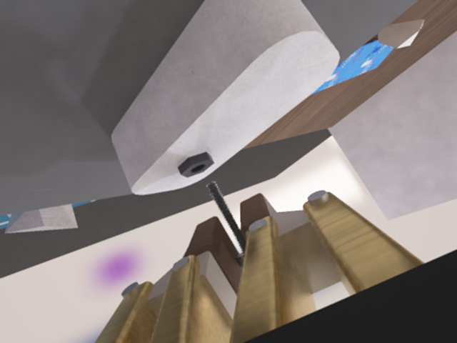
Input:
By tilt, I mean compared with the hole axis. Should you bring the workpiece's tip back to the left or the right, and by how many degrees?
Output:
The right, 3.2°

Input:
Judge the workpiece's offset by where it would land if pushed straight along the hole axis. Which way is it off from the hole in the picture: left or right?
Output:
Right

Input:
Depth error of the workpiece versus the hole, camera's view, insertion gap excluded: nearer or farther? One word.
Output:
farther
